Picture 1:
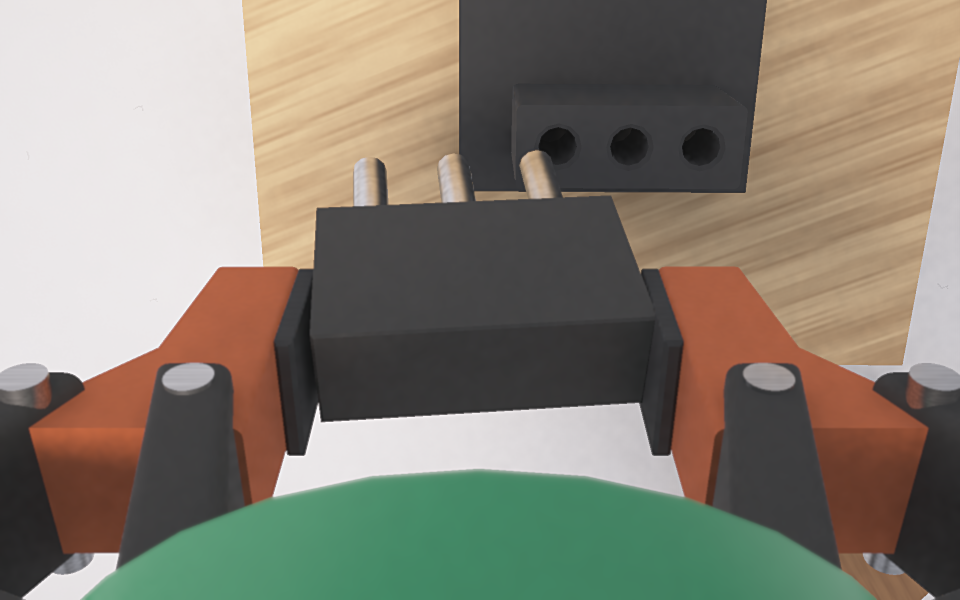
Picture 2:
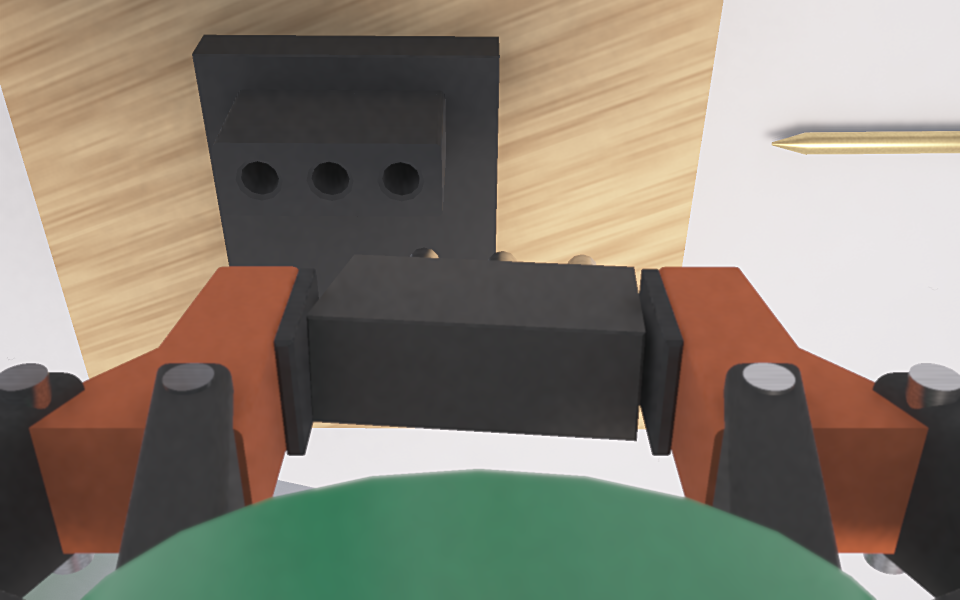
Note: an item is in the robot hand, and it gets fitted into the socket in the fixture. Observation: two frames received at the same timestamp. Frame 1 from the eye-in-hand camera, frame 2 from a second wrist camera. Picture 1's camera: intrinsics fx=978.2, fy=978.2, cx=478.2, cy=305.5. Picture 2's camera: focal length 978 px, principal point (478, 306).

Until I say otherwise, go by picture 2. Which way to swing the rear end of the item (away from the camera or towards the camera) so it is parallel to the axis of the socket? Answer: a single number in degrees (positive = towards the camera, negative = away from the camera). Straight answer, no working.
-16
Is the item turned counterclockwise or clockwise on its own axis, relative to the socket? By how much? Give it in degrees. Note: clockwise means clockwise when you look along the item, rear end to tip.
0°
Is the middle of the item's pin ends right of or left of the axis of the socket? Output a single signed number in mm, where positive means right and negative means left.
29
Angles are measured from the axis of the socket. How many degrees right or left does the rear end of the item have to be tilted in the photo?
8° right.
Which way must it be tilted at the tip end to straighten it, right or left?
left
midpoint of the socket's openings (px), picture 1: (629, 147)
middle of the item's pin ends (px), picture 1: (453, 167)
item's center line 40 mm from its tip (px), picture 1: (482, 351)
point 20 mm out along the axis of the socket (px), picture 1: (649, 178)
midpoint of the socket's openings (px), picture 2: (330, 180)
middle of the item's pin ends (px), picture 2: (502, 266)
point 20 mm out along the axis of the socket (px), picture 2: (313, 244)
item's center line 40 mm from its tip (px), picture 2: (475, 367)
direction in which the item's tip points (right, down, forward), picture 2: [0.10, -0.33, 0.94]
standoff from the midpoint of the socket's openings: 23 mm
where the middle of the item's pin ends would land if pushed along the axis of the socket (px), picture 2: (500, 191)
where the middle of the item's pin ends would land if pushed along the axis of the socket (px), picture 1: (456, 134)
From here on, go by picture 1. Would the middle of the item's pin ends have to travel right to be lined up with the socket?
yes
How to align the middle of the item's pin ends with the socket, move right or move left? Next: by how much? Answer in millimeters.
right, 29 mm
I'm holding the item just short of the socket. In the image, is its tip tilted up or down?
Up
